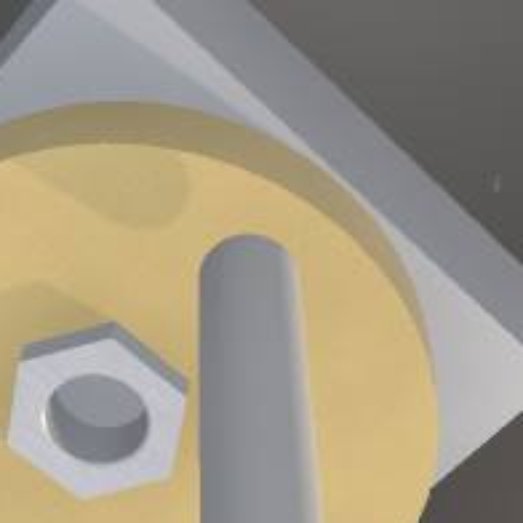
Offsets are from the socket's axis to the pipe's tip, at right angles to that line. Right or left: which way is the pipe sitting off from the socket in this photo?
right
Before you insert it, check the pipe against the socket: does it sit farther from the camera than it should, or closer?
Closer
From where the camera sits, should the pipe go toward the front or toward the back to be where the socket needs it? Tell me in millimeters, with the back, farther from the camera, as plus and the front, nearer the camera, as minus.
+26.5 mm
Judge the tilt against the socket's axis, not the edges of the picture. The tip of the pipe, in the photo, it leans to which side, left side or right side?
left
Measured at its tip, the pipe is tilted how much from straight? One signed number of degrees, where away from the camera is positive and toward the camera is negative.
-2°
